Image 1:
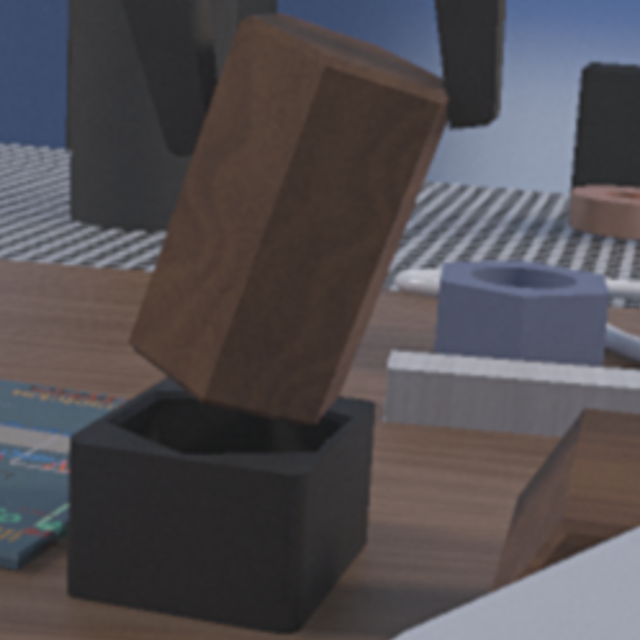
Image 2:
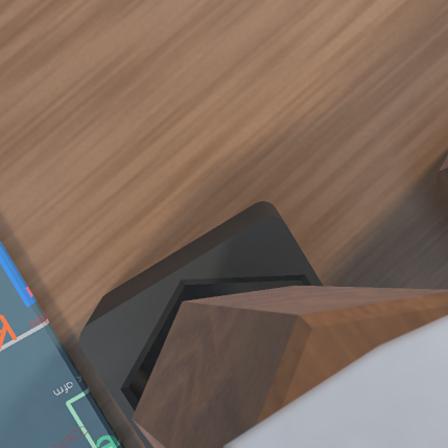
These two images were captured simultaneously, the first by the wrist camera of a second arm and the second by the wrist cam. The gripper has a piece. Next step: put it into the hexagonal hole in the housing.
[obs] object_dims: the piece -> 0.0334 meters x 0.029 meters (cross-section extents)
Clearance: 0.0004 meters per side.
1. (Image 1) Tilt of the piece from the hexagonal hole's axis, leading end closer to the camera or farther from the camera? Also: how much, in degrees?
5 degrees farther
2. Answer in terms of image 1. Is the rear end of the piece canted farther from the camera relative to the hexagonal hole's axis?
No
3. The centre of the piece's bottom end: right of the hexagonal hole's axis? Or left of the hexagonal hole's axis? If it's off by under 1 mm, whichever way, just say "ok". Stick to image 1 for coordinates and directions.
ok
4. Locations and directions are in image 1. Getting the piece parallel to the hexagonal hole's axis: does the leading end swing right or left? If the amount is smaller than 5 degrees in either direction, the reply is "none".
Right
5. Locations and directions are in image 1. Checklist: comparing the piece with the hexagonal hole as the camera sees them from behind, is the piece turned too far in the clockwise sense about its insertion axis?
No
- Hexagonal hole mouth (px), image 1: (231, 419)
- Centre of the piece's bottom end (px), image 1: (235, 375)
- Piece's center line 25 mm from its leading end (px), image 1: (293, 218)
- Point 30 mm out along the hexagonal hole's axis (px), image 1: (239, 217)
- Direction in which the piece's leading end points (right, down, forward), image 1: [-0.35, 0.89, 0.28]
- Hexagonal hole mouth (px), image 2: (245, 382)
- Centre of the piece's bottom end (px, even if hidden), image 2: (248, 395)
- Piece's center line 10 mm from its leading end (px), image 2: (270, 404)
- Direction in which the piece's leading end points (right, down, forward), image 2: [-0.39, 0.11, 0.91]
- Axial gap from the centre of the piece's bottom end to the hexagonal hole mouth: 7 mm
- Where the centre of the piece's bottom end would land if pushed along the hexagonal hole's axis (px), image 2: (247, 381)
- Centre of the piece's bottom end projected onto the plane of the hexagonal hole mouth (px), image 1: (233, 419)
